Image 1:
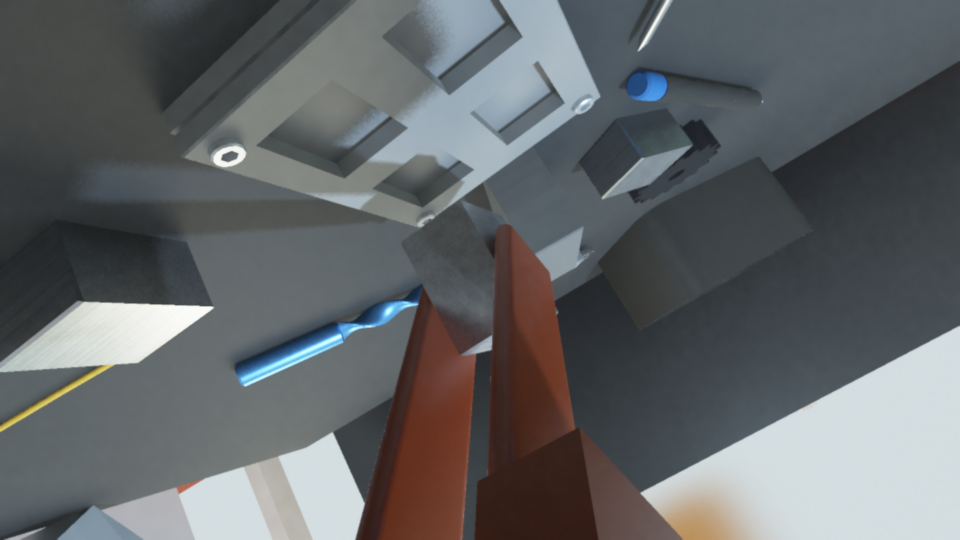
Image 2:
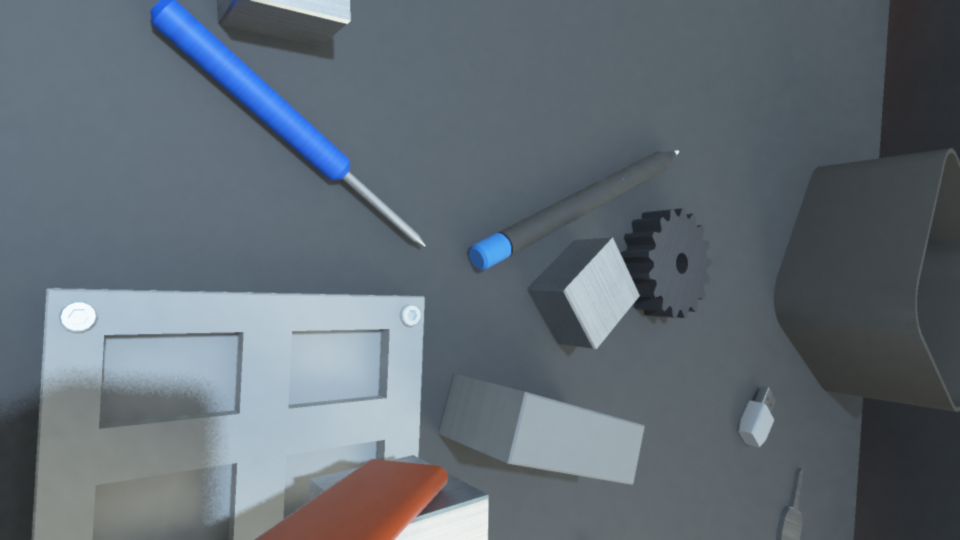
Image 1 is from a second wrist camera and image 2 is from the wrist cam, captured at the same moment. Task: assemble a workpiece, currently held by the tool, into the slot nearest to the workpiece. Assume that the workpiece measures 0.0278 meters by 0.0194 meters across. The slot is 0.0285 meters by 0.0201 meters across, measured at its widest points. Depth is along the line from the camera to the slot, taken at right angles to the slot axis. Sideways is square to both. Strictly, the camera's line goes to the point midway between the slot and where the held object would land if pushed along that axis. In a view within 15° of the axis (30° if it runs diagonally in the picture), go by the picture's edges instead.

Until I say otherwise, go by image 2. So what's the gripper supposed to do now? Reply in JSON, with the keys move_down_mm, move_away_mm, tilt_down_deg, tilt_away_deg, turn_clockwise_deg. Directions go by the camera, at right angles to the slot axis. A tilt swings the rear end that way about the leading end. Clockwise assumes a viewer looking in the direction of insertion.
{"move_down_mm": 0.0, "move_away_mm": -0.1, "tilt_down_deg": 0, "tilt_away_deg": 0, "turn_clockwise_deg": 2}
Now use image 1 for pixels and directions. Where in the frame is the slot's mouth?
[426, 178]
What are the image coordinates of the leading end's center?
[453, 226]
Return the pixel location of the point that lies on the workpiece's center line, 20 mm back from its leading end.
[488, 289]
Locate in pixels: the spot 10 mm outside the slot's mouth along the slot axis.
[443, 207]
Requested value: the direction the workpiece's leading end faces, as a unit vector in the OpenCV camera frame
[-0.47, -0.85, 0.25]
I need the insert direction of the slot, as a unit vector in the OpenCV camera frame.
[-0.48, -0.84, 0.25]
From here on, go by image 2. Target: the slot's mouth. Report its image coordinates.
[337, 483]
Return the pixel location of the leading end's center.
[363, 504]
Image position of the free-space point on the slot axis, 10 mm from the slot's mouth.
[352, 495]
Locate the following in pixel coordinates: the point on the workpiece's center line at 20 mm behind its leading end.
[403, 535]
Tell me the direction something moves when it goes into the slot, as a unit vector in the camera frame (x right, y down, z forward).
[-0.61, 0.00, 0.79]
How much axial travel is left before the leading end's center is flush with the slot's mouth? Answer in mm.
16 mm
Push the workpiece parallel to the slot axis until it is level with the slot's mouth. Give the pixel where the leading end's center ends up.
[337, 484]
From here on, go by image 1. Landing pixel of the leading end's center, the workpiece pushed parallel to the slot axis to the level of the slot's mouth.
[426, 178]
